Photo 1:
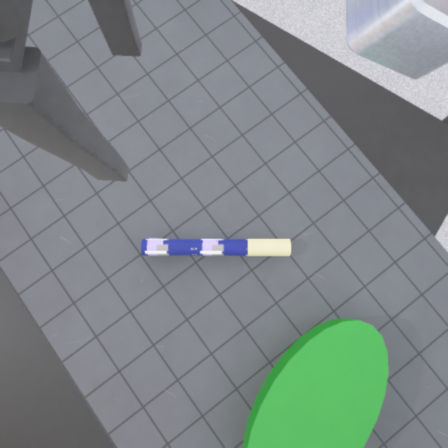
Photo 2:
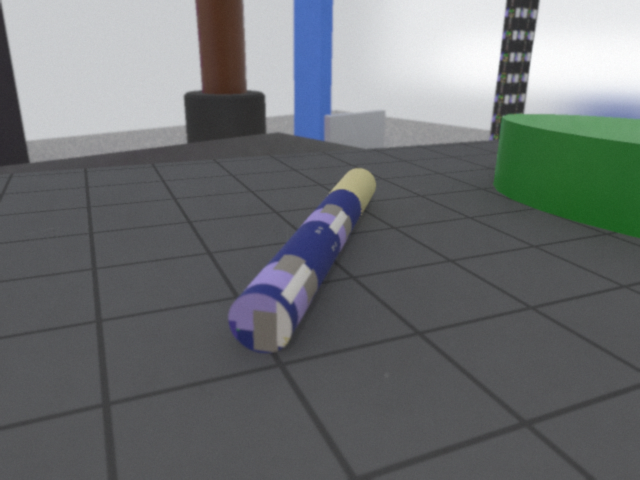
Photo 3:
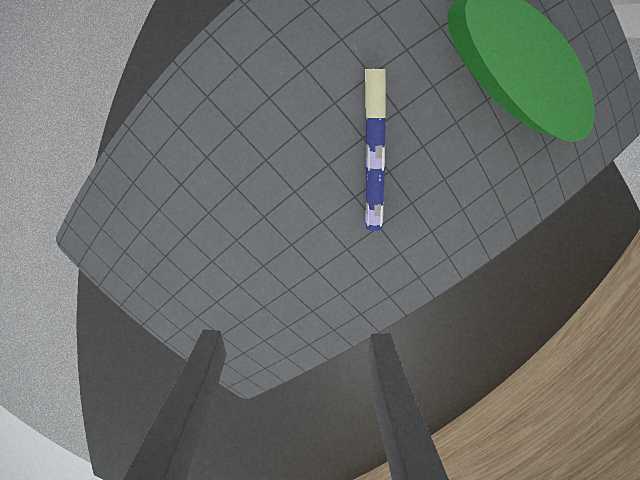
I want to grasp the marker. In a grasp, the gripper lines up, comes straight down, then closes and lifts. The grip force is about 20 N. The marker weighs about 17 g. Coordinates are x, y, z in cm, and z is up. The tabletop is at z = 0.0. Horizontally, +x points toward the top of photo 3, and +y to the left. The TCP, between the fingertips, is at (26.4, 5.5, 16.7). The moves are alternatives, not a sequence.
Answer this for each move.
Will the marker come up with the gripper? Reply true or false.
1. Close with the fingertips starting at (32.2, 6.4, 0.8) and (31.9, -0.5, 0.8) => false
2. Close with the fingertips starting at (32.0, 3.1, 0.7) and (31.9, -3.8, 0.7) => true
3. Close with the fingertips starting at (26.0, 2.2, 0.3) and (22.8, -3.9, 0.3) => false
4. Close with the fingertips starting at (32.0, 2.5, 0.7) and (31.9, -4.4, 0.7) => true
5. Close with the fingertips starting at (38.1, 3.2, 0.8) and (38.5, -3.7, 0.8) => true
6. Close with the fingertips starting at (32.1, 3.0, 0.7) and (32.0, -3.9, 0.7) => true
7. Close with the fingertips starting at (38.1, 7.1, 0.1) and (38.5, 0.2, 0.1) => false
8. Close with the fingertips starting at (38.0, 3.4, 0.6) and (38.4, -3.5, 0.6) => true
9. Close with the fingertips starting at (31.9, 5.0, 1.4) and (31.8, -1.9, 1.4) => false
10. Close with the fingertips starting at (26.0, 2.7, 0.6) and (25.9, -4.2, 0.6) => true
